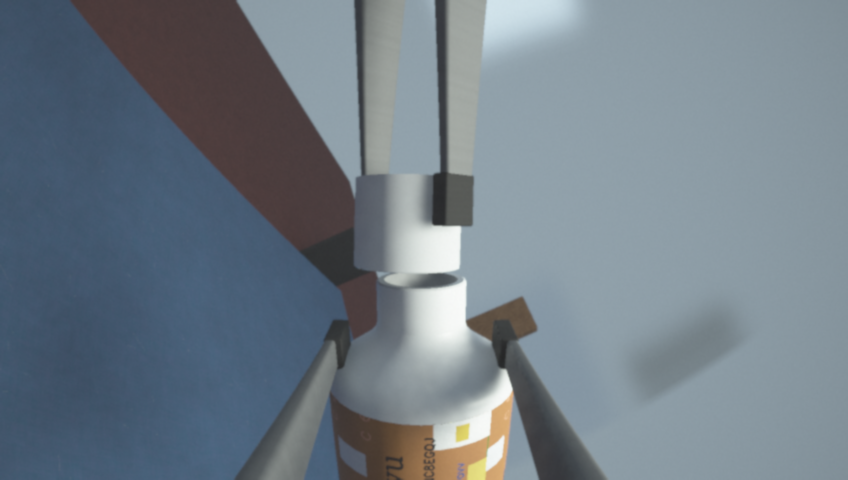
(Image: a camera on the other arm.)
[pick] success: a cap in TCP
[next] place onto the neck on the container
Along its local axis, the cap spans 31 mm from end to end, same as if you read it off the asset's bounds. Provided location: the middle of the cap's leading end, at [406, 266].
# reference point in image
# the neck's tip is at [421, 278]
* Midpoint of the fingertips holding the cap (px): [409, 223]
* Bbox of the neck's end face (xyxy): [378, 270, 464, 288]
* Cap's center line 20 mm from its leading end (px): [407, 209]
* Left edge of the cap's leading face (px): [354, 264]
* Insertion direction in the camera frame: [0.00, 0.99, 0.15]
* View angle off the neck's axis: 77.6°
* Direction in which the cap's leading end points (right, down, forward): [-0.02, 1.00, 0.08]
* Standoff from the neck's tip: 5.1 mm
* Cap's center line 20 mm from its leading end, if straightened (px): [406, 209]
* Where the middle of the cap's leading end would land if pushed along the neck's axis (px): [406, 280]

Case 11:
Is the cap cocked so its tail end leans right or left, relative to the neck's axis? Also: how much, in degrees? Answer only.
Right, 1.4°

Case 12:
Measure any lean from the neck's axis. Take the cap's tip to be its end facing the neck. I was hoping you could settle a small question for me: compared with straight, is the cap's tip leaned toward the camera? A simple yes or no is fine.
Yes

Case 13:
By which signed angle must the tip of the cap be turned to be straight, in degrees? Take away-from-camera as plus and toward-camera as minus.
+3.6°
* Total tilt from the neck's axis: 3.9°
